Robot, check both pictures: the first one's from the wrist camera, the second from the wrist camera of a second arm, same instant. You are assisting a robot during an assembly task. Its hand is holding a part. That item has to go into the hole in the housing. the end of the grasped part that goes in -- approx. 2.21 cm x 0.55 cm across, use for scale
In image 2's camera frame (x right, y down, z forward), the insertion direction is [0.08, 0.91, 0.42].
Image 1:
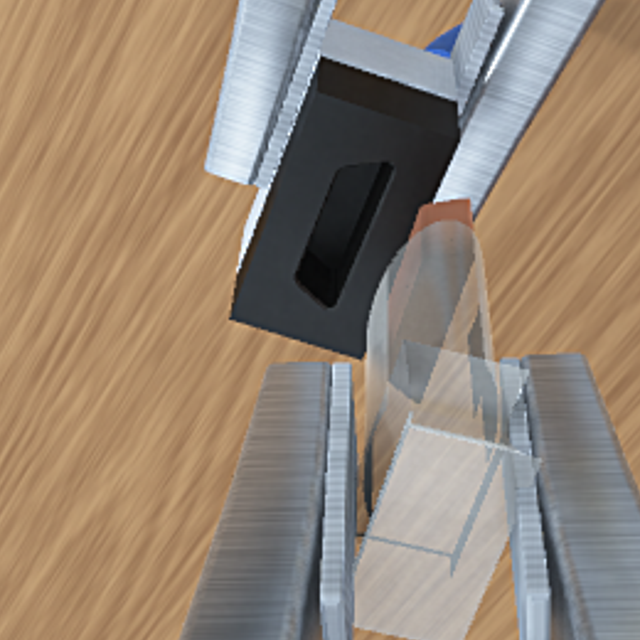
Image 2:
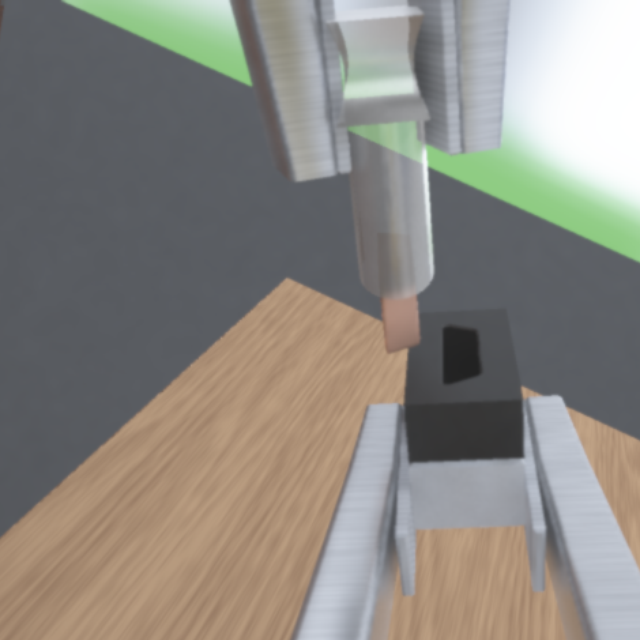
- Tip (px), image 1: [422, 265]
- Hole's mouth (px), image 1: [340, 233]
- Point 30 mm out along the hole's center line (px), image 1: [332, 373]
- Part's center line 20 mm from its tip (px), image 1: [426, 360]
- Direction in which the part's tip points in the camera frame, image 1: [0.04, -0.50, 0.87]
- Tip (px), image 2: [401, 324]
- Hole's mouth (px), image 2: [460, 351]
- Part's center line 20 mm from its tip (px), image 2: [391, 210]
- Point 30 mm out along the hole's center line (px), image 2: [451, 183]
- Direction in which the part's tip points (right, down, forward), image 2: [0.08, 0.91, 0.42]
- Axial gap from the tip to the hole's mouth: 7 mm
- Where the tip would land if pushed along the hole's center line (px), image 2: [404, 362]
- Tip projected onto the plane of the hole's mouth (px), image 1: [421, 235]
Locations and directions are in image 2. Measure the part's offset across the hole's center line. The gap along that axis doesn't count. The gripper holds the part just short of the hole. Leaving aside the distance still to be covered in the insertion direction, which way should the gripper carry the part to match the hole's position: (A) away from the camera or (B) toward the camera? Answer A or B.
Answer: A
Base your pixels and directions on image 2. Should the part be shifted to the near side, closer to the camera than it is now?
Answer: No
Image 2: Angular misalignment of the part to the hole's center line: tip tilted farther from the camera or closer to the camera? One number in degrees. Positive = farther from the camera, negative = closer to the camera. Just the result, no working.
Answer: 0.0
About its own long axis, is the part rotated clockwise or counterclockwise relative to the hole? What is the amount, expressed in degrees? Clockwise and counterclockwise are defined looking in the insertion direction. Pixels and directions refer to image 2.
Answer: 4.5 degrees counterclockwise
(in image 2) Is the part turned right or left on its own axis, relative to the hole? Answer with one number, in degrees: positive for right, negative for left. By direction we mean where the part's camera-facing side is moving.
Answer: 4.5
